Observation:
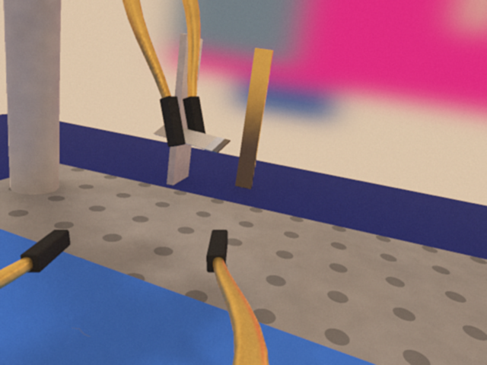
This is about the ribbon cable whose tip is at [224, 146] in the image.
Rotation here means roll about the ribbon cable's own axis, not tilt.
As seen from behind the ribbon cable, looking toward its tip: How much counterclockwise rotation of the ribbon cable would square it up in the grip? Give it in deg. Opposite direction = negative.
31
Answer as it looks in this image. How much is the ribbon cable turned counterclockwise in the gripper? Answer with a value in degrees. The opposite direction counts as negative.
31
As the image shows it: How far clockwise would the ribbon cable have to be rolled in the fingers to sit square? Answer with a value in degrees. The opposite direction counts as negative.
31
